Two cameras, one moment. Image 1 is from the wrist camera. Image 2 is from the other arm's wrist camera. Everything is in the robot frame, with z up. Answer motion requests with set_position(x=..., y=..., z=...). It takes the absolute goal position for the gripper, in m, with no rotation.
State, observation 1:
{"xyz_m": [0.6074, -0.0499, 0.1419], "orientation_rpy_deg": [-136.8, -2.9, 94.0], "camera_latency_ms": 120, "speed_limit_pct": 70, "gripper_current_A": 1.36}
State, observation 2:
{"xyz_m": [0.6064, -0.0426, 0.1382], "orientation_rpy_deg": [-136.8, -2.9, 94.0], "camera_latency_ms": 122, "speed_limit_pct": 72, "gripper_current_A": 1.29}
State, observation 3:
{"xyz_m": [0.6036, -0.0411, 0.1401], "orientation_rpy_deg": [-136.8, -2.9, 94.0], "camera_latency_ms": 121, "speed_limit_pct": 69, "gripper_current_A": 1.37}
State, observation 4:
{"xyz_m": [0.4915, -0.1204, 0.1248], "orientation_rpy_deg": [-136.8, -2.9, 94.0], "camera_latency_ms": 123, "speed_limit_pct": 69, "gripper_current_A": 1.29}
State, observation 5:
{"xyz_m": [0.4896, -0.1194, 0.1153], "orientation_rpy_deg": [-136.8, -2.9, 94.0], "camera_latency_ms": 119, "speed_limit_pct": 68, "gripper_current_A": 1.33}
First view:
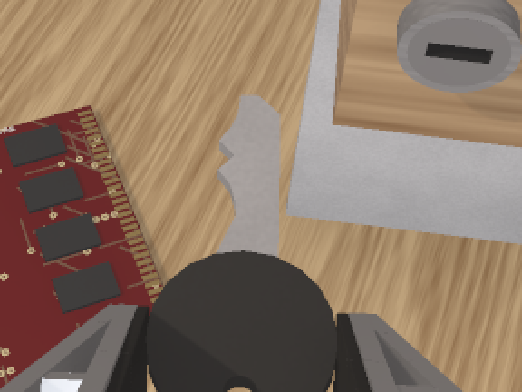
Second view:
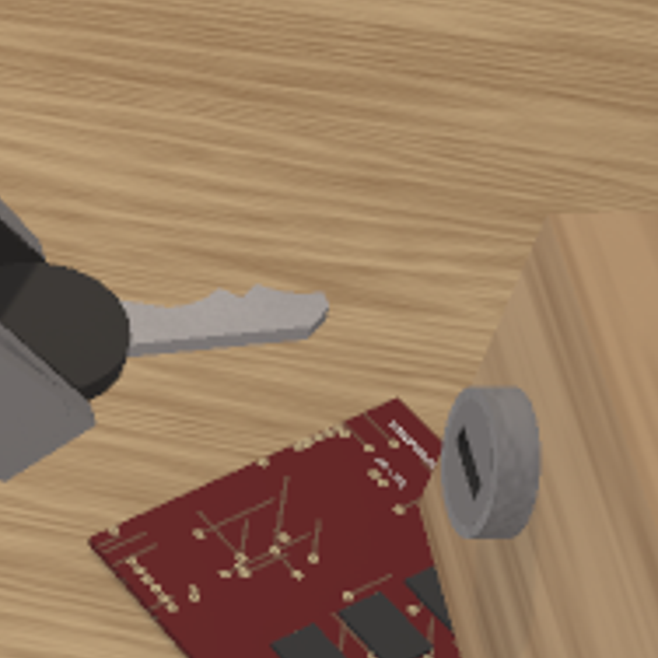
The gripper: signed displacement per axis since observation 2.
[-0.1168, -0.0768, -0.0229]

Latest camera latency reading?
119 ms
